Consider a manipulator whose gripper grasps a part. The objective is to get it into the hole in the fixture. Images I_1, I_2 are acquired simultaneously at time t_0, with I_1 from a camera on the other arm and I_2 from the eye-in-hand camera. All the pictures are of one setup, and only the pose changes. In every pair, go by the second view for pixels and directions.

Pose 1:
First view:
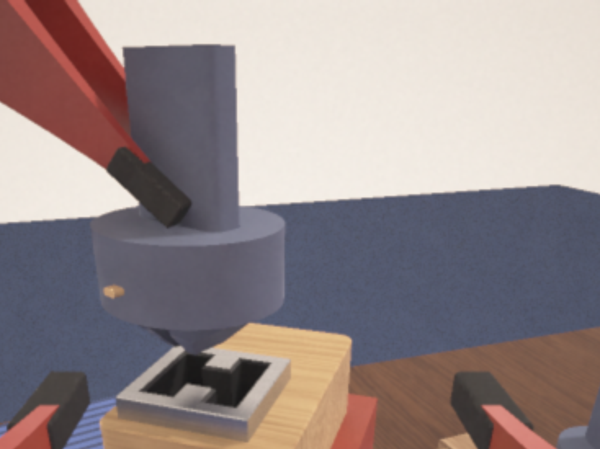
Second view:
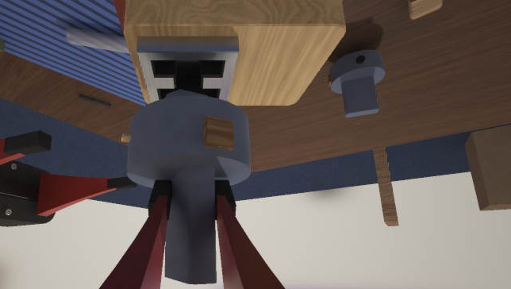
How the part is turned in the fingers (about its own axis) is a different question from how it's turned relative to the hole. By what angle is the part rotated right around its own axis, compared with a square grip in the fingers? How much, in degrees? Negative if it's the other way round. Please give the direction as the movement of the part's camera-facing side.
+22

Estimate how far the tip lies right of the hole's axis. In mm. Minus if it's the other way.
0.0

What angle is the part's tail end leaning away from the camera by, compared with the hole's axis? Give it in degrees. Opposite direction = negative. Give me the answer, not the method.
0

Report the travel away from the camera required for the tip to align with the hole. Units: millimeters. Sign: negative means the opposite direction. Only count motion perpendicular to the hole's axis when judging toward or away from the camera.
+3.8

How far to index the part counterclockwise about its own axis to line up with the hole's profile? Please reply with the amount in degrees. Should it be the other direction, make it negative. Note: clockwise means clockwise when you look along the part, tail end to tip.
+22

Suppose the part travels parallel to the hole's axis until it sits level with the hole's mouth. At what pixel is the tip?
(188, 78)

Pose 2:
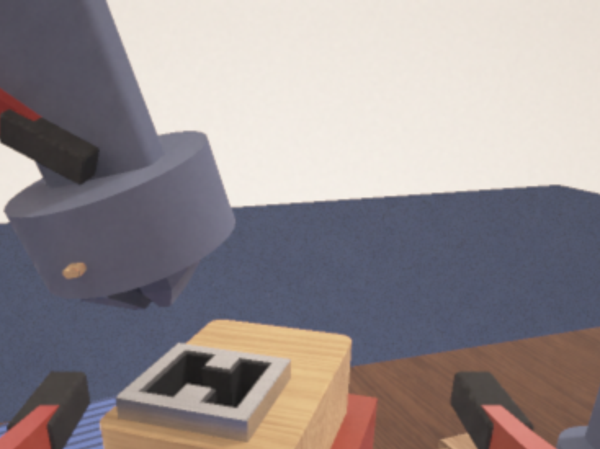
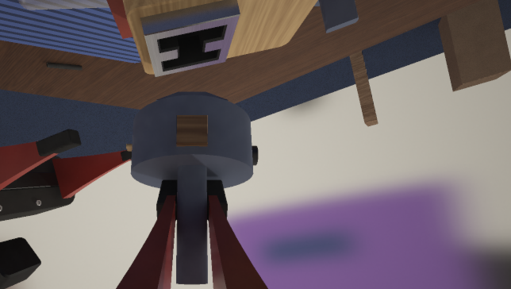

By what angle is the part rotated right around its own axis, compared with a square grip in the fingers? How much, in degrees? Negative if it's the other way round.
0

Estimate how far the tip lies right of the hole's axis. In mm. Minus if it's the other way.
-5.1

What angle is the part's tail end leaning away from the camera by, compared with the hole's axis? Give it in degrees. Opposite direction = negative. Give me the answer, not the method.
-14

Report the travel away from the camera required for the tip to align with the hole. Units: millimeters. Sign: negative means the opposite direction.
+11.7

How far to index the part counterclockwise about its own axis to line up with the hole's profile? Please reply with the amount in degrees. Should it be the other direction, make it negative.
0

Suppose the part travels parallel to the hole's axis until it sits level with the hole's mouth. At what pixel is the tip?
(178, 41)

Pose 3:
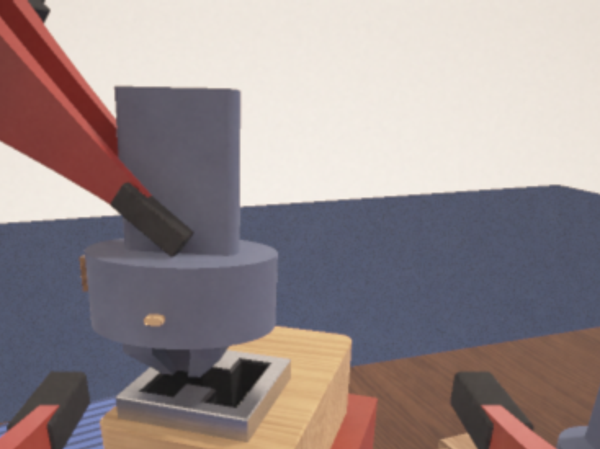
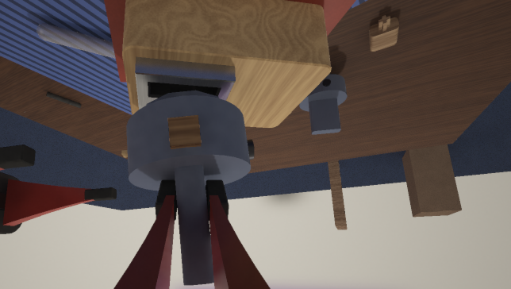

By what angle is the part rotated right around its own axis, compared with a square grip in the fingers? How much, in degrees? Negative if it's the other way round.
-2

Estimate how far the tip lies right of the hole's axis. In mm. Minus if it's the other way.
+0.6

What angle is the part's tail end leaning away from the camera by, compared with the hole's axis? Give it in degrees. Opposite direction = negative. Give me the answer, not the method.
0

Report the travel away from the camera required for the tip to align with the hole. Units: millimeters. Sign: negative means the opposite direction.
+7.8

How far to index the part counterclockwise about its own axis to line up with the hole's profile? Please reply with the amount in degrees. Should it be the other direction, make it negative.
-10

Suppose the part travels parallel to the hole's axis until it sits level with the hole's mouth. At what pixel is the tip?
(182, 95)

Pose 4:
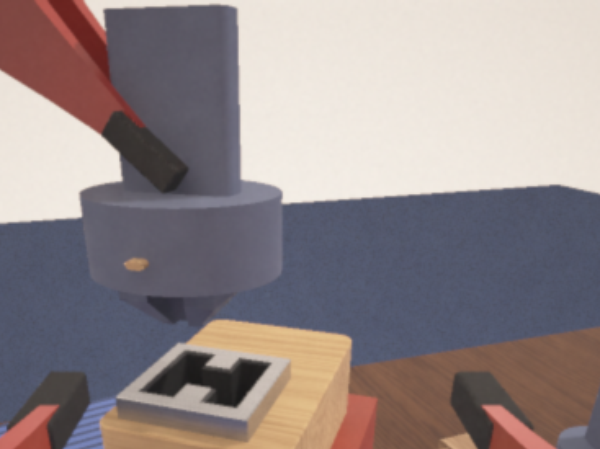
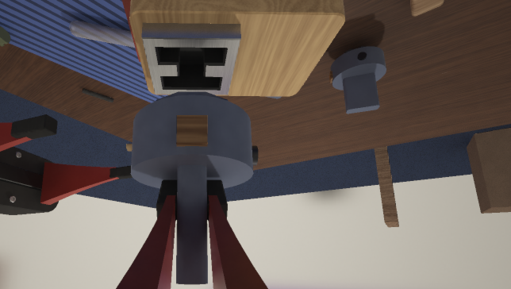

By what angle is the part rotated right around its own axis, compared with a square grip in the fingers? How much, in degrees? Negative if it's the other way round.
0

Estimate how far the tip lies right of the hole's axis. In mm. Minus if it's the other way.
+0.5

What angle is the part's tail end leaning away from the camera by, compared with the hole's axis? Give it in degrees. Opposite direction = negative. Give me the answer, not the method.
0

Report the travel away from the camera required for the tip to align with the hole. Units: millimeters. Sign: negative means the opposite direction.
+5.5

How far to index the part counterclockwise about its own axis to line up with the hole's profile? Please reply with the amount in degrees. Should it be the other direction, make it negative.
0

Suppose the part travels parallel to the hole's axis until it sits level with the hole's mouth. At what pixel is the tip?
(192, 63)

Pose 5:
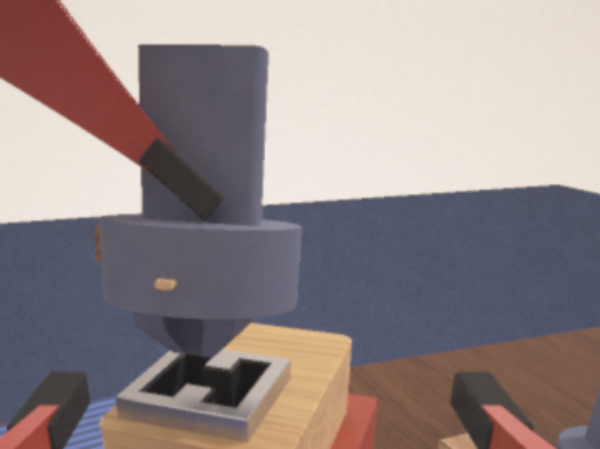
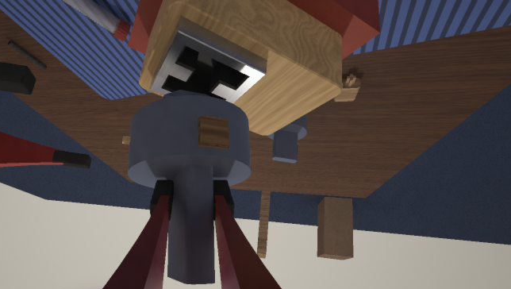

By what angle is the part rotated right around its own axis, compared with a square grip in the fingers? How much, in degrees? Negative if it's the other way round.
+18

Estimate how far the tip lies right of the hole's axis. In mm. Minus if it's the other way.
-5.1

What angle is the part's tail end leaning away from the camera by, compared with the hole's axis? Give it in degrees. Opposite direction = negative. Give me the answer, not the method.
+3

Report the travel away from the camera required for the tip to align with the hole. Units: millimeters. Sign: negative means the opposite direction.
+1.5

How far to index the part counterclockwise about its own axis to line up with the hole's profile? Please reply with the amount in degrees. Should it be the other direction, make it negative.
-6

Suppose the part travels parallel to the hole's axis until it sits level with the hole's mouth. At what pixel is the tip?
(192, 78)
